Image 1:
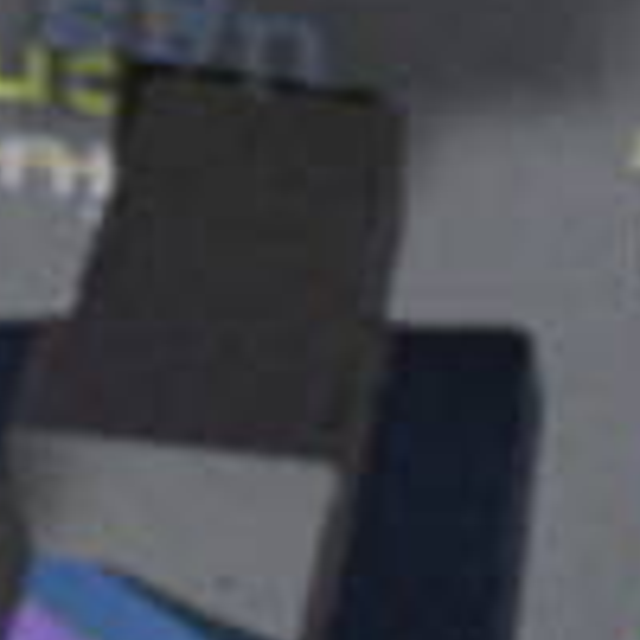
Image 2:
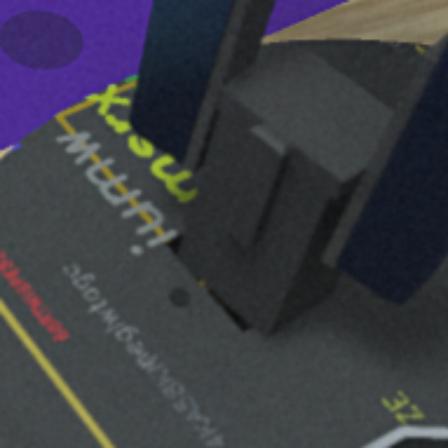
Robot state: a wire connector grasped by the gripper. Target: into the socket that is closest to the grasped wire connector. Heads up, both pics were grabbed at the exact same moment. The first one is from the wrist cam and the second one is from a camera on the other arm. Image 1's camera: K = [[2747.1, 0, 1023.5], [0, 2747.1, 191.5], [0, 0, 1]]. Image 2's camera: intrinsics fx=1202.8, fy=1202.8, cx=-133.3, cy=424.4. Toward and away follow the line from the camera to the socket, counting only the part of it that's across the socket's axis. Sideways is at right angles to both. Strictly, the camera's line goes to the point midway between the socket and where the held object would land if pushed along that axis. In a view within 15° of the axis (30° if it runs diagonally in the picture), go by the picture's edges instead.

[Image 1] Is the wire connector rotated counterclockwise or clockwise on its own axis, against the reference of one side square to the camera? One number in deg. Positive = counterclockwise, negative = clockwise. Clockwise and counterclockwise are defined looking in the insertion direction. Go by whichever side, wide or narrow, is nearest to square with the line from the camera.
12
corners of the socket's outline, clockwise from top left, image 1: (115, 50), (382, 92), (365, 214), (110, 177)
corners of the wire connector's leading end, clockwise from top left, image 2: (175, 260), (239, 220), (330, 297), (266, 341)
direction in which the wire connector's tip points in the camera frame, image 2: [0.02, 0.53, 0.84]
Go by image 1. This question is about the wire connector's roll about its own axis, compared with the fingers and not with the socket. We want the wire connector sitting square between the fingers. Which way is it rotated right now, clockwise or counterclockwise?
Right now it's rotated clockwise, by 8°.
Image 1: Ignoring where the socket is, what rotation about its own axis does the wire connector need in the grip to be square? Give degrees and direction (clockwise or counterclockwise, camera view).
8° counterclockwise
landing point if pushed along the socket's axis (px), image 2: (250, 282)
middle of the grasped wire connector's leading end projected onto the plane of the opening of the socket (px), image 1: (283, 141)
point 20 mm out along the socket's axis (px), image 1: (172, 465)
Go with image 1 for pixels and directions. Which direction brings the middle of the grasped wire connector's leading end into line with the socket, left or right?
left
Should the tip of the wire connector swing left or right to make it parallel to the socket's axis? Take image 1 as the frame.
left
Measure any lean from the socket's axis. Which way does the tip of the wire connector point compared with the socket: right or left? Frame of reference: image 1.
Right
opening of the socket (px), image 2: (238, 268)
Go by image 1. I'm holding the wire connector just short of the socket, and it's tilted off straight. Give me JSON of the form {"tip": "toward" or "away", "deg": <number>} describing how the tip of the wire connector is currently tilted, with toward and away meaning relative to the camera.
{"tip": "toward", "deg": 2}
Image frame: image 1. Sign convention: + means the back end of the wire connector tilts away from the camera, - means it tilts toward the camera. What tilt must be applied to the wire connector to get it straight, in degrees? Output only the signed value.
-2
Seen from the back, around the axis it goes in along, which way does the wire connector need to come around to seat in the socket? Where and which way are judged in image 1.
Clockwise
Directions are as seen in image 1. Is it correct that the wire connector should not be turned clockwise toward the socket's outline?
No
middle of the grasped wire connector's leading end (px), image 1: (282, 149)
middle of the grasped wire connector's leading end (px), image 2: (252, 278)
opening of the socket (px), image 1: (244, 135)
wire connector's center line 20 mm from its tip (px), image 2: (312, 122)
